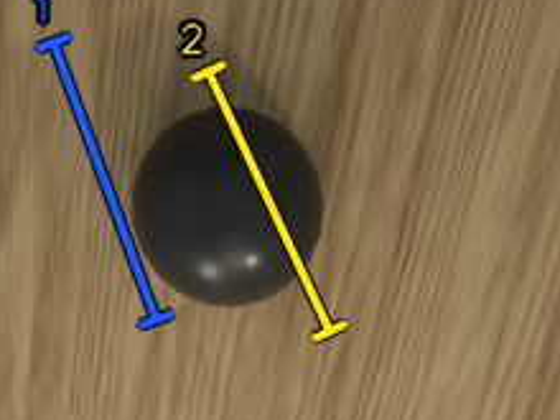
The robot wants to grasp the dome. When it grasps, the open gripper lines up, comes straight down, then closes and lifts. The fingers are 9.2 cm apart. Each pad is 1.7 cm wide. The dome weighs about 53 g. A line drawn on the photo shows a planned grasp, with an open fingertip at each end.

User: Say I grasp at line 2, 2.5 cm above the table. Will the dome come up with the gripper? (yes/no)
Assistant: no
